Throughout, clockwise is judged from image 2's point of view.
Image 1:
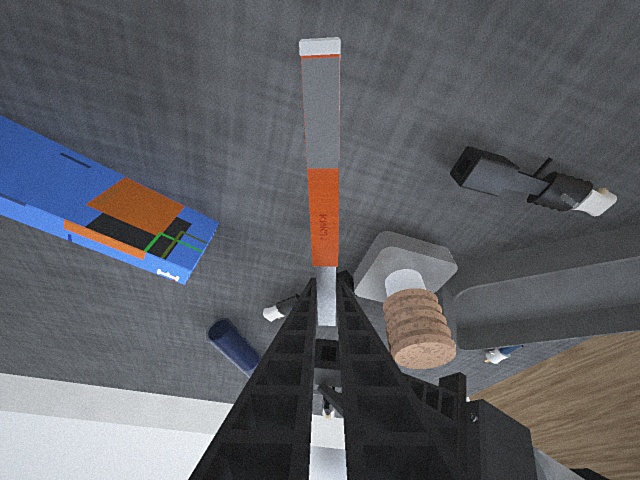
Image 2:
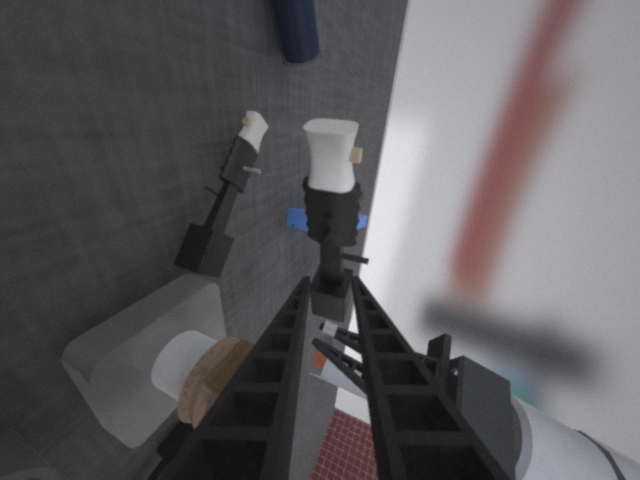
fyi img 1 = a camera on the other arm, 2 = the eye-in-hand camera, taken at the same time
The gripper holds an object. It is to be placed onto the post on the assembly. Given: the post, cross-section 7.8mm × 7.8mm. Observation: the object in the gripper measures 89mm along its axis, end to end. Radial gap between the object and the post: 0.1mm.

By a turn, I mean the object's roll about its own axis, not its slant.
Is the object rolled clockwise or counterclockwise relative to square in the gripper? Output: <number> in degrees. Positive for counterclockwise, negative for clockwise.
-18
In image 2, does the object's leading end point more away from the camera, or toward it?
away
